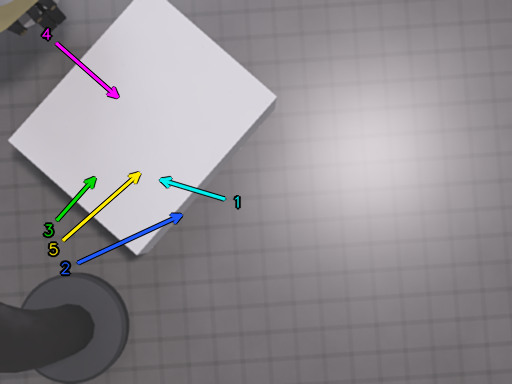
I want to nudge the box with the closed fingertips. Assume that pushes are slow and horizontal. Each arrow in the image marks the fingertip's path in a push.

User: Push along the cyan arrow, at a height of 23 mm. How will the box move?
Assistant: It slides, and turns clockwise by about 15° (seen from above).
